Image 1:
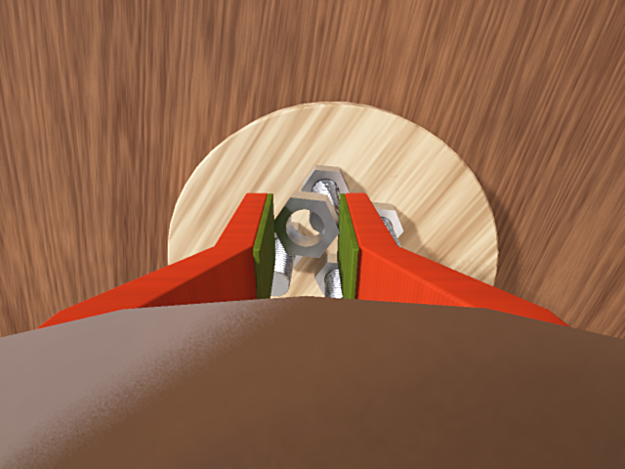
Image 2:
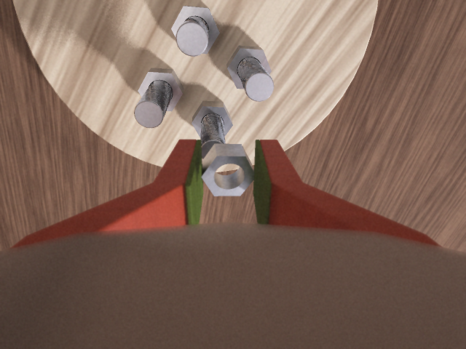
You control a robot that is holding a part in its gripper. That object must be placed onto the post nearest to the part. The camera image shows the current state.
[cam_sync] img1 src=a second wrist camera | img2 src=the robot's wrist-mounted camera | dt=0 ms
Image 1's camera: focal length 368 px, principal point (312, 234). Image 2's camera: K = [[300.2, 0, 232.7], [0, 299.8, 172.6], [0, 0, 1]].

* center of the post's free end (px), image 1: (324, 219)
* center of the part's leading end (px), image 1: (309, 219)
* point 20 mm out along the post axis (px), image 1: (323, 247)
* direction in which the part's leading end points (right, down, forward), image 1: [0.11, -0.33, 0.94]
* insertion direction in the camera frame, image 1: [0.04, -0.40, 0.92]
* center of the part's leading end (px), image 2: (226, 163)
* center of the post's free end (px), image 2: (213, 152)
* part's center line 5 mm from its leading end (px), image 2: (228, 171)
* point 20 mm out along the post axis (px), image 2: (213, 180)
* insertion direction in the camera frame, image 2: [-0.07, -0.50, 0.86]
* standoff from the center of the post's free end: 5.1 mm
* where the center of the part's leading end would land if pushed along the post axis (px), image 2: (225, 156)
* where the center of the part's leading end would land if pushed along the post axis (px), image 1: (309, 213)
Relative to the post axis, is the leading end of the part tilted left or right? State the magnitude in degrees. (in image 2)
left, 4°
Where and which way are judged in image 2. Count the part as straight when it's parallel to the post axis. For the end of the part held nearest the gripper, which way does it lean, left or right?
right
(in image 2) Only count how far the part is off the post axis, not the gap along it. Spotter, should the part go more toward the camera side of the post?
Yes
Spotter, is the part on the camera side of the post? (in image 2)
No
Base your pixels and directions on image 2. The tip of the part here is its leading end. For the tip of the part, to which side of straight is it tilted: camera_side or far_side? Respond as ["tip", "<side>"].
["tip", "camera_side"]
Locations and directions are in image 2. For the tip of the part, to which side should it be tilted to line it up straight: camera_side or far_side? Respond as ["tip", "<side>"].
["tip", "far_side"]
